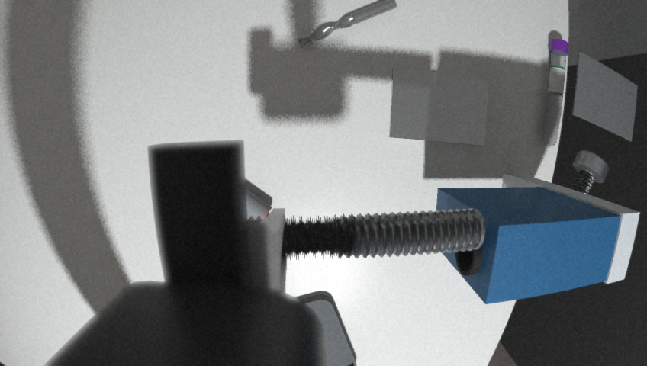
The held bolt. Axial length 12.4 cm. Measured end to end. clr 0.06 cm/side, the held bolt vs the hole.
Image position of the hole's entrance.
(464, 251)
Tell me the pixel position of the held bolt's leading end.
(475, 229)
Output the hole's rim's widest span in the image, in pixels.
41 px
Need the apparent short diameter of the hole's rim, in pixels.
16 px
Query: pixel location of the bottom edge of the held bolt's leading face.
(476, 248)
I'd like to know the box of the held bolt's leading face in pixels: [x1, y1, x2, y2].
[467, 210, 485, 248]
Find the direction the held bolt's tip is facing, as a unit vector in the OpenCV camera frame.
[1.00, -0.02, 0.05]
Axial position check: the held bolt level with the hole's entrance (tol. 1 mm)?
Yes
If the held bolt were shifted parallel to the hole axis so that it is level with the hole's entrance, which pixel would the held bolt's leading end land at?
(476, 228)
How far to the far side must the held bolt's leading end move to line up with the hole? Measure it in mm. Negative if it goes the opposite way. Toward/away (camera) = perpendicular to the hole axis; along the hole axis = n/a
15.8
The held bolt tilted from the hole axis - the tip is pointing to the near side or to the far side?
Far side
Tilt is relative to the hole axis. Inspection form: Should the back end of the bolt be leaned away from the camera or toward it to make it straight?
The back end should be leaned 3.0° away from the camera.
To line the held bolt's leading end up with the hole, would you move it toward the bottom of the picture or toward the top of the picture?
Down
